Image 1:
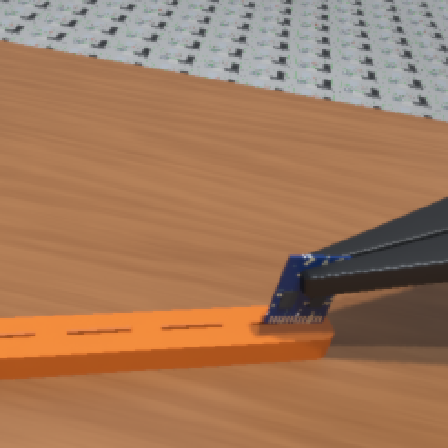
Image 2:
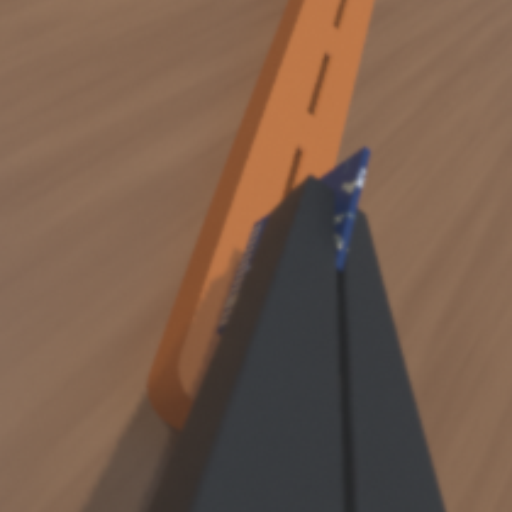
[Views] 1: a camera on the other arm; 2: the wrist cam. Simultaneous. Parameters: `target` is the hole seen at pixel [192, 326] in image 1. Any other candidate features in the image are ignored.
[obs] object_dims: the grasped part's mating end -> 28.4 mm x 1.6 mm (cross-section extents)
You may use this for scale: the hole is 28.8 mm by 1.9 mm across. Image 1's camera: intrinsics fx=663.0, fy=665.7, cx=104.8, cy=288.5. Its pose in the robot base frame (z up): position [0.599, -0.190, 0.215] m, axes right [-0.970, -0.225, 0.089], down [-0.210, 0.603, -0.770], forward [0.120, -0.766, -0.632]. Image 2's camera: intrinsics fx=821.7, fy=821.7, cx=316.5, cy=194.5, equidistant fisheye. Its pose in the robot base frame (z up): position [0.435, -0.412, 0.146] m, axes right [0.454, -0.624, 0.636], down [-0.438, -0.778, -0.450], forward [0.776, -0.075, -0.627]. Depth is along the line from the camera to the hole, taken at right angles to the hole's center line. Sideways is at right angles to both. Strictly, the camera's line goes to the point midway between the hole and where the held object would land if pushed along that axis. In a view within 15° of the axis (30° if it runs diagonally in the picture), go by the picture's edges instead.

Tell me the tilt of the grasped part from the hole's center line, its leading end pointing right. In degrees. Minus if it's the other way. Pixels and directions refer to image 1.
-3
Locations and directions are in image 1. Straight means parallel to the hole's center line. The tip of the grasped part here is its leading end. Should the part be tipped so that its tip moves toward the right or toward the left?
Its tip should move toward the right.
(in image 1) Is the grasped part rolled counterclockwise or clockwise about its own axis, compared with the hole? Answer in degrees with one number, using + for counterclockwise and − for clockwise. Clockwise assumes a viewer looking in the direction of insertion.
0
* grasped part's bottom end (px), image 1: (292, 321)
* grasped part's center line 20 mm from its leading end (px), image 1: (307, 287)
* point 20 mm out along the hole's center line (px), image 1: (200, 292)
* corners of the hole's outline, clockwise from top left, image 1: (161, 326), (221, 323), (222, 325), (162, 329)
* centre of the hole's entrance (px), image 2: (290, 186)
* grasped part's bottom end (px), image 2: (238, 277)
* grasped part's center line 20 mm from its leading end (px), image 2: (296, 241)
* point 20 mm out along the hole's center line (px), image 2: (342, 147)
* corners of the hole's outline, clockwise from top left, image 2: (298, 146), (304, 150), (281, 230), (275, 225)
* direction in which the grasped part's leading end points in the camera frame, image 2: [-0.62, 0.42, 0.67]
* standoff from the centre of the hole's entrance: 9.9 mm
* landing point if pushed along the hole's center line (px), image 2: (212, 295)
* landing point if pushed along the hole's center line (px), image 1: (287, 337)
